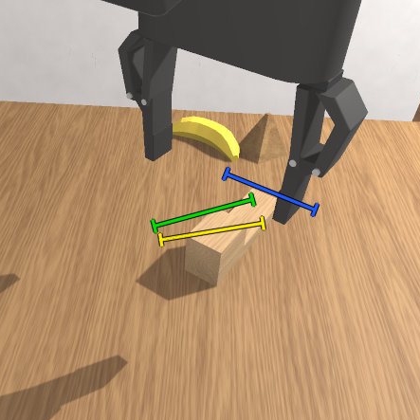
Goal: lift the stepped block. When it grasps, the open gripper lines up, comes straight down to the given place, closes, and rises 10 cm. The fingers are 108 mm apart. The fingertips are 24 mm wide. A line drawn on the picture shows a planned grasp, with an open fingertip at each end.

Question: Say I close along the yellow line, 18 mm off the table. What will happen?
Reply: It slips out as the fingers close.
